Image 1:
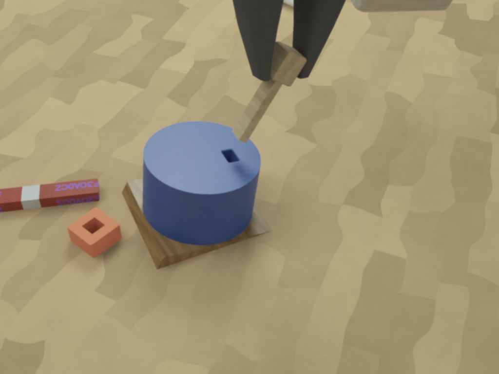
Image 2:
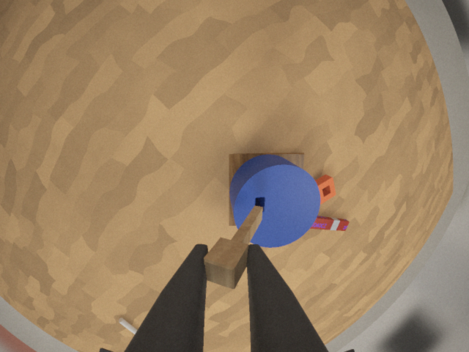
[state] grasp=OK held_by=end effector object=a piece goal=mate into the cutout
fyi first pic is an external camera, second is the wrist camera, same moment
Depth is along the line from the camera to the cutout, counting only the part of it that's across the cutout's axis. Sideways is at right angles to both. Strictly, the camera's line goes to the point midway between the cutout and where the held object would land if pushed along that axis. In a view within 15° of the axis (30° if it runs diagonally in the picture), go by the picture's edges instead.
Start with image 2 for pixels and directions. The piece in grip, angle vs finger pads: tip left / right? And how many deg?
right, 24°
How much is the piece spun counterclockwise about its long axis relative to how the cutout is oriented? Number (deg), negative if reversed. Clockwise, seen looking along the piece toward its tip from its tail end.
0
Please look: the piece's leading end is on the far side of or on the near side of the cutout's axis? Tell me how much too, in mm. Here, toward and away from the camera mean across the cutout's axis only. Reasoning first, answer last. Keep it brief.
Image 2: tip at [258, 213], cutout at [259, 204]
Image 1: tip at [239, 137], cutout at [230, 155]
Let g be the gap along the axis, d the offset away from image 2's camera, and s the offset to the right in image 2
s ≈ -4.1 mm
In image 2 it looks 4.7 mm out along the axis: 0.47 g + 0.88 d + 0.02 s = 4.7
In image 1 it looks 12.6 mm out along the axis: 0.79 g + 0.35 d - 0.5 s = 12.6
Solving: g = 14.3 mm, d = -2.2 mm
Final answer: near side, 2.2 mm
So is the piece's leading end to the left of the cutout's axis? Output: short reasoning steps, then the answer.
Tip at [258, 213], cutout at [259, 204]
Gap along the axis ≈ 14.3 mm
Pushed straight in, it lands at [254, 205]
Its miss has a component of 5.1 px left
Scale that way ≈ 1.24 px/mm
Offset = 5.1 / 1.24 = 4.1 mm
Final answer: yes
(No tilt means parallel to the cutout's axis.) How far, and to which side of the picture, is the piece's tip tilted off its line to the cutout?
26° to the right
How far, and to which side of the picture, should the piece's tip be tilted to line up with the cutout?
26° to the left
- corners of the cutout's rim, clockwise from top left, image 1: [221, 151], [231, 149], [239, 160], [228, 162]
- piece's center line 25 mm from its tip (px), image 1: [258, 105]
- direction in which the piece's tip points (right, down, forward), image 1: [-0.50, 0.79, 0.35]
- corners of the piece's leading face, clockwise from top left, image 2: [254, 205], [262, 207], [261, 220], [253, 218]
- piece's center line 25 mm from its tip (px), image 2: [247, 231]
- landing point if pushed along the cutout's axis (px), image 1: [236, 154]
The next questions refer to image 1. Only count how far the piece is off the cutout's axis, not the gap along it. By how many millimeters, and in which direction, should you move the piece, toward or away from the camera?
2.1 mm toward the camera
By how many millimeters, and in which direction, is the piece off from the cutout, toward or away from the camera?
2.1 mm away from the camera
